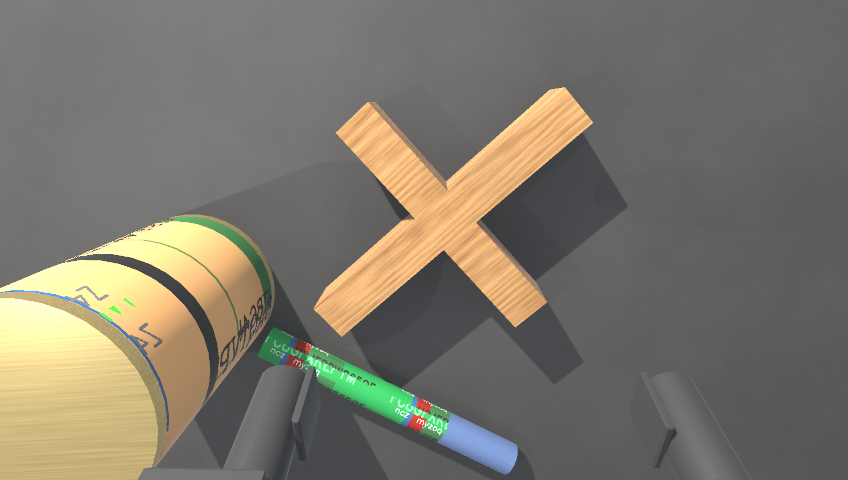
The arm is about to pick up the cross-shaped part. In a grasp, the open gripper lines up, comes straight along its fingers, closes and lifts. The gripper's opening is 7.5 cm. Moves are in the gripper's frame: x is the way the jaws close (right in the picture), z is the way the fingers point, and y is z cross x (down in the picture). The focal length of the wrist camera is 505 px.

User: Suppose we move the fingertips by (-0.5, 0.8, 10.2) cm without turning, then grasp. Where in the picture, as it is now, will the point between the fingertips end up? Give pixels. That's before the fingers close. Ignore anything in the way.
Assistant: (446, 220)

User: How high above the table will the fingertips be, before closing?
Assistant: 2.8 cm

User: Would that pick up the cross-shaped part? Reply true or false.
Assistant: false

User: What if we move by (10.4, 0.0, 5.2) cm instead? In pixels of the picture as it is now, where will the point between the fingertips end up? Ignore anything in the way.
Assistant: (789, 273)

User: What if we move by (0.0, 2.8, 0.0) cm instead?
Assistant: (469, 462)
